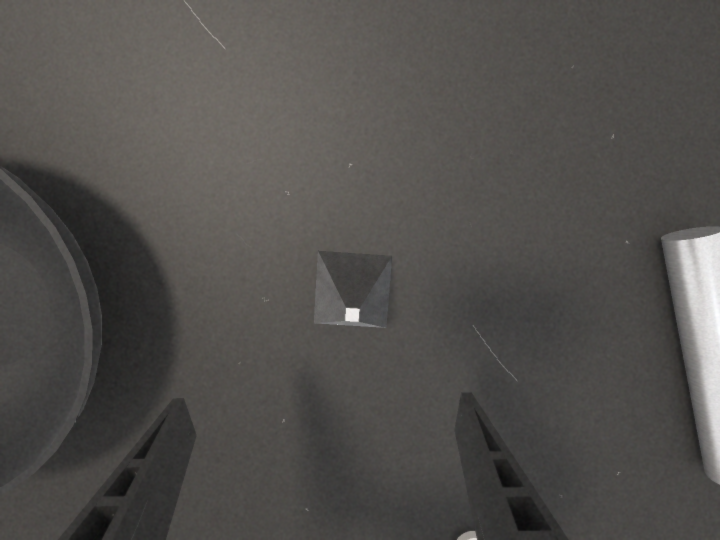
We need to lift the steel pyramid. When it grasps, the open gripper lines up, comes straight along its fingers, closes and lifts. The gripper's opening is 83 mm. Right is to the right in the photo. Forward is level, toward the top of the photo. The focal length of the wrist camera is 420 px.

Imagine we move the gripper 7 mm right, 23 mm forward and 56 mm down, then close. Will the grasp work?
Yes

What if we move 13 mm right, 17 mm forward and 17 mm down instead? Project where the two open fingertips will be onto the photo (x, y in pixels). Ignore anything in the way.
(244, 345) and (483, 341)

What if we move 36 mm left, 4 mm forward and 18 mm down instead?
(107, 383) and (344, 378)

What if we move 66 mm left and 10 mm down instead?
(3, 403) and (254, 398)

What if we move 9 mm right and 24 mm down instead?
(239, 385) and (464, 380)

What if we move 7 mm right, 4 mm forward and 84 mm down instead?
(267, 329) and (430, 326)

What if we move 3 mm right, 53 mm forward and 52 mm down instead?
(239, 236) and (438, 233)

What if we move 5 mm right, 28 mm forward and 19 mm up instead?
(176, 350) and (497, 344)

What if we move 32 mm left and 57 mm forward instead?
(67, 233) and (353, 229)
